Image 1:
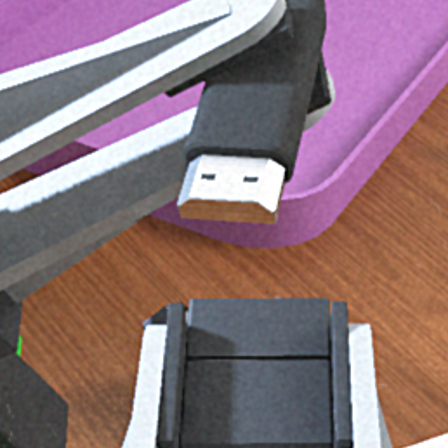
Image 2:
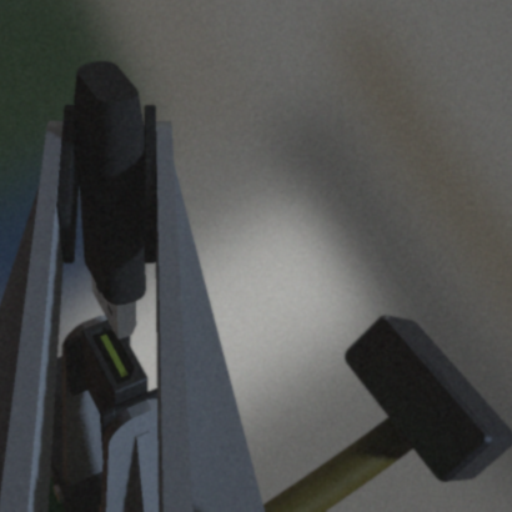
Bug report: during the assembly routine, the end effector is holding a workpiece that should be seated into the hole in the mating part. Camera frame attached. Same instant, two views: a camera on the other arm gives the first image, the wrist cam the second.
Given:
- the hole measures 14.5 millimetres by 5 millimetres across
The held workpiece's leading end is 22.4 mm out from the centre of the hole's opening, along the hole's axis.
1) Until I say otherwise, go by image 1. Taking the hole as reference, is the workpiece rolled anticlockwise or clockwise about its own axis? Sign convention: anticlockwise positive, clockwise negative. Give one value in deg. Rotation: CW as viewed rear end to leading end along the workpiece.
-3
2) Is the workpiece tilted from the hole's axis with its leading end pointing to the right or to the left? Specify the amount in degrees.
Left, 9°
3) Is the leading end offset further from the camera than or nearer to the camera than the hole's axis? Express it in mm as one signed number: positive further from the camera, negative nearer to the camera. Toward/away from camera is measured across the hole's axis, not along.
1.8
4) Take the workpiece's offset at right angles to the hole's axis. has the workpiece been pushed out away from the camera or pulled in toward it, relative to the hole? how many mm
pushed out away from the camera, 1.8 mm
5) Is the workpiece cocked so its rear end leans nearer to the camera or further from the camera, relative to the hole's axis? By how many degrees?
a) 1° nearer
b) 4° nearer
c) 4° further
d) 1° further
b
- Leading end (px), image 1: [225, 210]
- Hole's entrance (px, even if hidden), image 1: [260, 318]
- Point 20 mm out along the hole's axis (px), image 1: [262, 213]
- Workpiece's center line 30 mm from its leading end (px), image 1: [262, 74]
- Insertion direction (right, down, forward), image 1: [-0.01, 0.76, -0.65]
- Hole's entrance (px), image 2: [113, 353]
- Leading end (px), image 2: [115, 312]
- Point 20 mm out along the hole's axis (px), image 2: [111, 296]
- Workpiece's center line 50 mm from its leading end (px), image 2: [106, 82]
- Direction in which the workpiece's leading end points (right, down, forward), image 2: [0.02, 0.82, 0.57]
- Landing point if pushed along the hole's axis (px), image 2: [118, 375]
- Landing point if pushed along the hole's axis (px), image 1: [219, 326]
